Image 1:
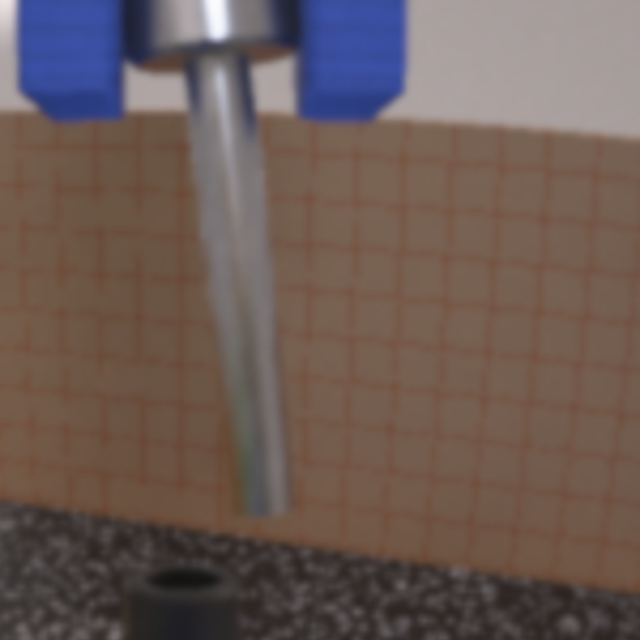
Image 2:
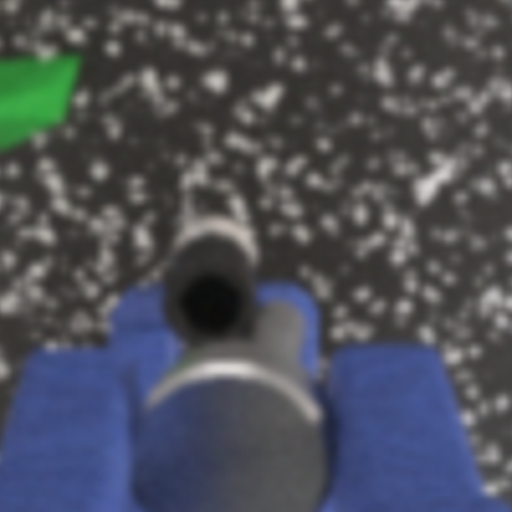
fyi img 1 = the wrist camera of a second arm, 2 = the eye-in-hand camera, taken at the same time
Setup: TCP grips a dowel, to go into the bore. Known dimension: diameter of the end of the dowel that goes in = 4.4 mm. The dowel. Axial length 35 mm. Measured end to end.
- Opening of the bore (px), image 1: [182, 578]
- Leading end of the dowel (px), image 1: [263, 508]
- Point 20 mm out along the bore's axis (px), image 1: [182, 280]
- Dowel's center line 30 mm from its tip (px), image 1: [215, 50]
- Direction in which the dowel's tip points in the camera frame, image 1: [0.11, 0.97, 0.20]
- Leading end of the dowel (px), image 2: [277, 326]
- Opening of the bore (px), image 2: [210, 306]
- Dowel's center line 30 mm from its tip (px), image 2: [238, 437]
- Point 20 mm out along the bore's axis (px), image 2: [206, 368]
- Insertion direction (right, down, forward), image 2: [0.02, 0.01, 1.00]
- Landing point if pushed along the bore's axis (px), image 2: [275, 312]
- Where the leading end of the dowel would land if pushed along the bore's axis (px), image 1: [261, 581]
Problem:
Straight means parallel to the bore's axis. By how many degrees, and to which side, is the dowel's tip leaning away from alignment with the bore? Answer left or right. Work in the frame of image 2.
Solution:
6 degrees, right
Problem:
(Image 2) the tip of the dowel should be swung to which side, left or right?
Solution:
left
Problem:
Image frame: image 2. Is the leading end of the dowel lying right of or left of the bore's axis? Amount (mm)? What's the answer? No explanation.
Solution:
Right, 5.3 mm
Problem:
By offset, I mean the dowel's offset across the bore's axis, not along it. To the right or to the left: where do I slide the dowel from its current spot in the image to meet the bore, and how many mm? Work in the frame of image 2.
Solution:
To the left, 5.3 mm
